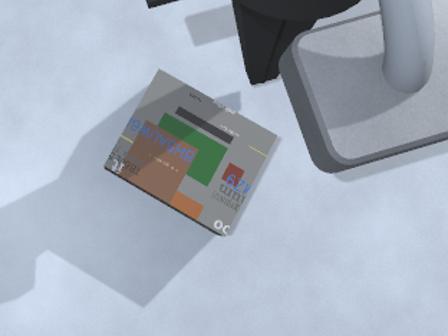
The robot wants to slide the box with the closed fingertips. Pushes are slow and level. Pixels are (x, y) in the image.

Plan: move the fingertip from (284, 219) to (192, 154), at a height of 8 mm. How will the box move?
It slides along with almost no turn.
